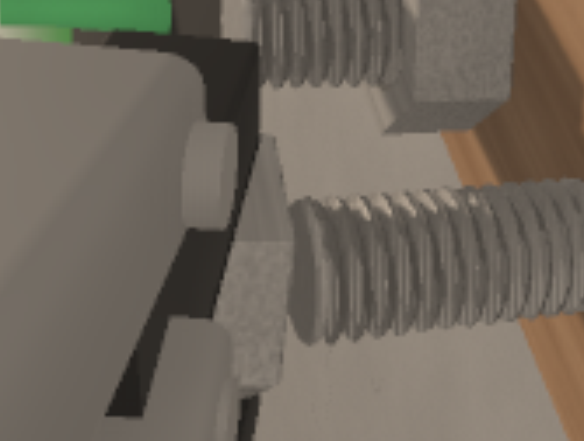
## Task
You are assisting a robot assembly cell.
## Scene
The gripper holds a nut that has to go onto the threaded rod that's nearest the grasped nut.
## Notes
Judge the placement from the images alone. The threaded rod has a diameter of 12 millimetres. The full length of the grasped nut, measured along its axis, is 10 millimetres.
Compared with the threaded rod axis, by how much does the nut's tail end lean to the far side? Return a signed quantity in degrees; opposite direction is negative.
-1
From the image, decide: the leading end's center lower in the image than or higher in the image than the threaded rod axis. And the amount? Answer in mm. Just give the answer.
higher, 0.5 mm
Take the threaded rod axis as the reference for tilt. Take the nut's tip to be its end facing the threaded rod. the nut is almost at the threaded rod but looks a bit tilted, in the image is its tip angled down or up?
its tip is angled down.
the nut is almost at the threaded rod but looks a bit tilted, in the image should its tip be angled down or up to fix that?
its tip should be angled up.
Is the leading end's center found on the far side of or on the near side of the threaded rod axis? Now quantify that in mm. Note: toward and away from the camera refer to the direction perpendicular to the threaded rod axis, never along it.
far side, 2.6 mm
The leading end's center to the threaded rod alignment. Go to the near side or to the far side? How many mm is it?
near side, 2.6 mm
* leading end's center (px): [261, 269]
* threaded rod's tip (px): [298, 272]
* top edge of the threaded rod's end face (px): [292, 199]
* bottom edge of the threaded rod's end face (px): [304, 346]
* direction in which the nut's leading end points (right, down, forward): [0.91, 0.05, 0.42]
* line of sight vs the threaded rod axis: 76°
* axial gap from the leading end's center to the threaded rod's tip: 2.3 mm
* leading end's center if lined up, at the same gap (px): [269, 275]
